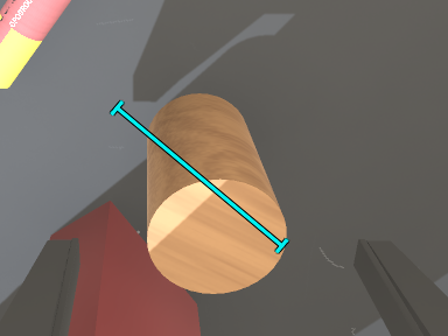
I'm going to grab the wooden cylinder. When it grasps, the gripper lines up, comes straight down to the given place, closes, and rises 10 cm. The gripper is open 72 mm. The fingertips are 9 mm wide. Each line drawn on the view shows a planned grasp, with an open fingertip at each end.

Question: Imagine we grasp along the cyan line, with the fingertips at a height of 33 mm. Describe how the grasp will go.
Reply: It's held firmly, and lifts cleanly.
